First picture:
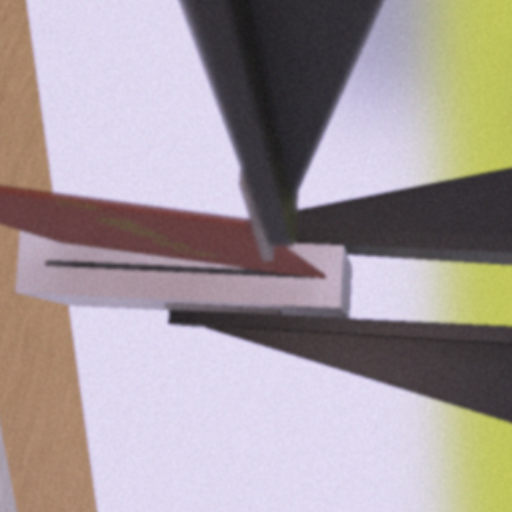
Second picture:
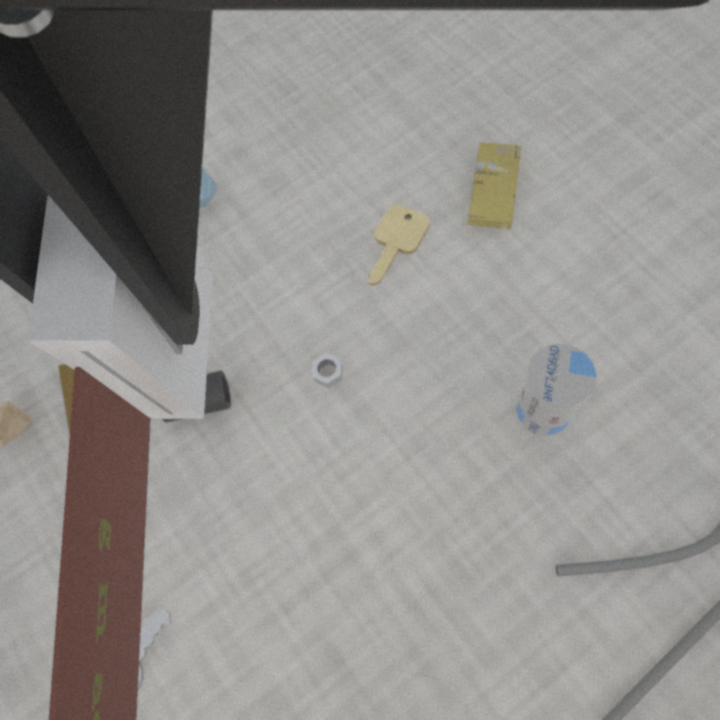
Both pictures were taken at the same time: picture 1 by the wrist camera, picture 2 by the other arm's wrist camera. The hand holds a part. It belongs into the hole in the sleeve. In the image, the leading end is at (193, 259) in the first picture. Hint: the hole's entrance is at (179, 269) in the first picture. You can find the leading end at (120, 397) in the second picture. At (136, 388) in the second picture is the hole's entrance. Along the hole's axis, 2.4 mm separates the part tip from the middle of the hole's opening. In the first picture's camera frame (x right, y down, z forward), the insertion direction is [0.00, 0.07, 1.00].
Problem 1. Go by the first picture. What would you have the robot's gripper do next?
Swing the part's rear end 2° right, pivoting on its leading end. Roll it 5° counterclockwise, as seen from its rear end. Move the part 3 mm left and 2 mm down in the image. Then push it straight in.

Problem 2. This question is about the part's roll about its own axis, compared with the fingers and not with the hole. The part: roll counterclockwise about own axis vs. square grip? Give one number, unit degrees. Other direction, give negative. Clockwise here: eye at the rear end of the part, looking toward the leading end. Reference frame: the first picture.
-7

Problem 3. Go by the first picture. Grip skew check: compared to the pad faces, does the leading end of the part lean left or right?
right
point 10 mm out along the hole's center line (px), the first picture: (168, 263)
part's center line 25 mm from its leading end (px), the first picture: (159, 245)
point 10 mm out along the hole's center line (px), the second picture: (131, 438)
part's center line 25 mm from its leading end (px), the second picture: (112, 528)
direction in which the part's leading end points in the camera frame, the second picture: [-0.02, -0.97, 0.23]
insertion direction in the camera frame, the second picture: [0.00, -0.96, 0.27]
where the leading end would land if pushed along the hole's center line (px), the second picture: (121, 385)
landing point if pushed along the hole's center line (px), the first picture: (195, 260)

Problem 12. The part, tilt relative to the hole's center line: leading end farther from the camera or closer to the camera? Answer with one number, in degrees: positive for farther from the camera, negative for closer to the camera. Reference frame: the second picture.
-1
